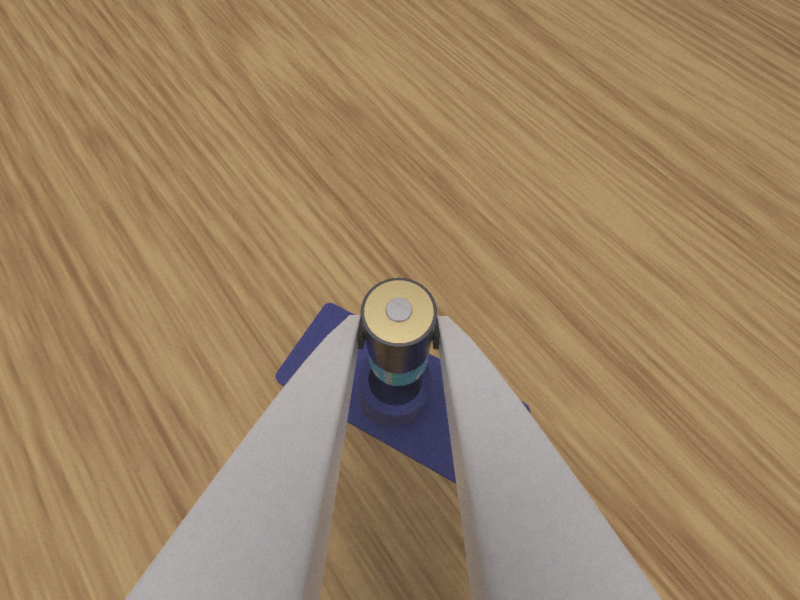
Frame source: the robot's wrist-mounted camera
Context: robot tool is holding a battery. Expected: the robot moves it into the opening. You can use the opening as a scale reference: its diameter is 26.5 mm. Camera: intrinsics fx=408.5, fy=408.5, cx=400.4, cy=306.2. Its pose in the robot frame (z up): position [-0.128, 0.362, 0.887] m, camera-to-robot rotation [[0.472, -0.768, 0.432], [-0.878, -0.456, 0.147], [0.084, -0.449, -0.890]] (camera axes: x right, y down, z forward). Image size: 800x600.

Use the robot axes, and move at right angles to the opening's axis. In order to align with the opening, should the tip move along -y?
yes
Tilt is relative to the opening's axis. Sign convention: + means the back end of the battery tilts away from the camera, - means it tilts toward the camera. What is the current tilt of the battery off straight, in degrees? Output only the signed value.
-2
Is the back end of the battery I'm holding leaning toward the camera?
Yes.
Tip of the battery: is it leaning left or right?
Right.
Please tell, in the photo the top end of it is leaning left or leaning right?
left
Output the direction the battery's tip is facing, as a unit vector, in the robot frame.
[0.06, -0.05, -1.00]
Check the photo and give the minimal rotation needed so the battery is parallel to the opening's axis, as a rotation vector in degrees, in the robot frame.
[3, 3, 0]
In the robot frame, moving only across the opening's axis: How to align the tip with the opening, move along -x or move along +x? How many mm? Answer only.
3.3 mm -x
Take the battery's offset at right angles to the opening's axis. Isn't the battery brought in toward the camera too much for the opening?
No
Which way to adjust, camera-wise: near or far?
Near.
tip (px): (398, 357)
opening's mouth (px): (395, 378)
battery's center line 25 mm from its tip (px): (398, 337)
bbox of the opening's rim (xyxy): [368, 353, 422, 405]
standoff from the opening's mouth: 19.8 mm
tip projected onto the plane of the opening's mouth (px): (395, 371)
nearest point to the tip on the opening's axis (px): (398, 365)
